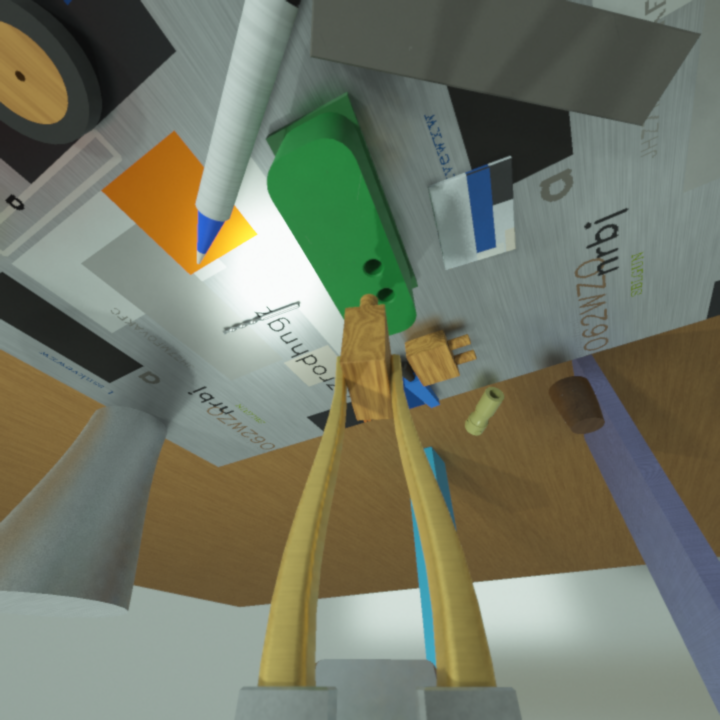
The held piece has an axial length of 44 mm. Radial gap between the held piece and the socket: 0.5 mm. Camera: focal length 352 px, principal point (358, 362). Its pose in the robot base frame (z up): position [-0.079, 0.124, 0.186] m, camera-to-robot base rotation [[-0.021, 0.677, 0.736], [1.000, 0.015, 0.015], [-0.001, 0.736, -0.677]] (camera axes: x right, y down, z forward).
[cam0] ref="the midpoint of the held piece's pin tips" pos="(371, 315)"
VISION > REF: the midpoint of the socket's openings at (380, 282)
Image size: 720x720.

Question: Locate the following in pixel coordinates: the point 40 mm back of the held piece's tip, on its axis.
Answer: (369, 384)
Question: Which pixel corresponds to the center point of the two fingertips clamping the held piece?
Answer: (368, 362)
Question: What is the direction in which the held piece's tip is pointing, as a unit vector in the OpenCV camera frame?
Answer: [0.04, -0.75, 0.66]
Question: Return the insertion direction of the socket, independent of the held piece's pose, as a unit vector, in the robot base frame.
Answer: [0.00, 0.00, -1.00]
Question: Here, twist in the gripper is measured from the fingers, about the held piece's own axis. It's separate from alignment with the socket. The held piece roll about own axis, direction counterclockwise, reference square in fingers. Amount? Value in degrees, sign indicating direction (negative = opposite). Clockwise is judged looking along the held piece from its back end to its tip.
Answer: 7
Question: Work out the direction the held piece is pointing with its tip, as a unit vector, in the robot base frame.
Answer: [-0.02, 0.04, -1.00]
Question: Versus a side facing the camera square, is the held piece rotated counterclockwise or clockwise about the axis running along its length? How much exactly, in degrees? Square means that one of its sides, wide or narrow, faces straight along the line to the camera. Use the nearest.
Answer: counterclockwise, 9°
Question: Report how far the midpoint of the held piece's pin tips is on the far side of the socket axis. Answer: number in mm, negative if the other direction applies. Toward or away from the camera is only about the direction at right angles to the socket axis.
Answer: 4.3
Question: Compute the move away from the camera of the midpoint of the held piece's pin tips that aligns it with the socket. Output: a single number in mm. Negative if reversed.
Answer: -4.3
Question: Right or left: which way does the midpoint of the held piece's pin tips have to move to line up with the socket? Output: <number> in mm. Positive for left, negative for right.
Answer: -4.6
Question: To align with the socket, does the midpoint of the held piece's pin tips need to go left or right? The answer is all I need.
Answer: right
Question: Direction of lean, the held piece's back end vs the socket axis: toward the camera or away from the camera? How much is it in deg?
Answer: away, 1°
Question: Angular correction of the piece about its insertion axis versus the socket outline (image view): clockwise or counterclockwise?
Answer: counterclockwise
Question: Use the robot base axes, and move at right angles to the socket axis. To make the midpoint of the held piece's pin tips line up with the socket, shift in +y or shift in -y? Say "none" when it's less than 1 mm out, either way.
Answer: +y
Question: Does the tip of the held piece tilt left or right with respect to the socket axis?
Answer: right
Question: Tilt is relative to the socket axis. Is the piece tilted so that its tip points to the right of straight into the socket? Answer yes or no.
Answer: yes
